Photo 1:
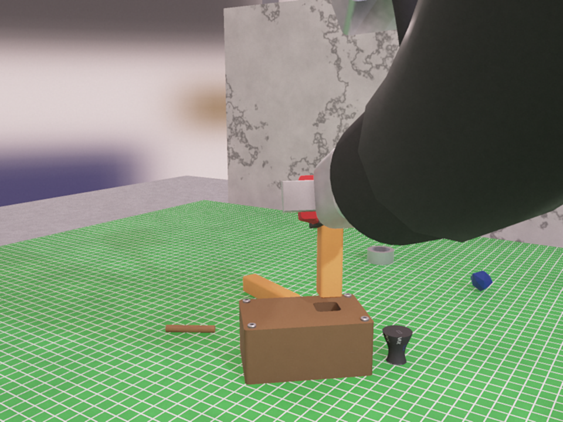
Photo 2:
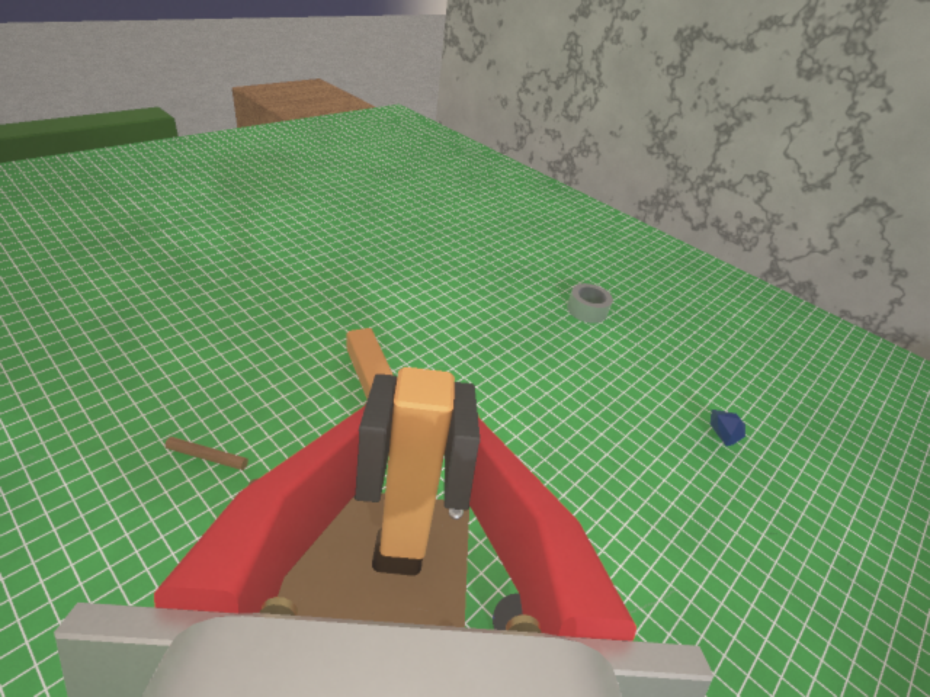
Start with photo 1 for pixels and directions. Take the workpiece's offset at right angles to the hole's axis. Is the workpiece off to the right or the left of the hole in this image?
The right
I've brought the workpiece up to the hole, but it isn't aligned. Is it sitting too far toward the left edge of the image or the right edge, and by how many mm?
The right edge, 1.4 mm
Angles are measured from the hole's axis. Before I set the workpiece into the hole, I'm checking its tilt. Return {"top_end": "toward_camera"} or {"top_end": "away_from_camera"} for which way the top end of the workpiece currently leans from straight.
{"top_end": "away_from_camera"}
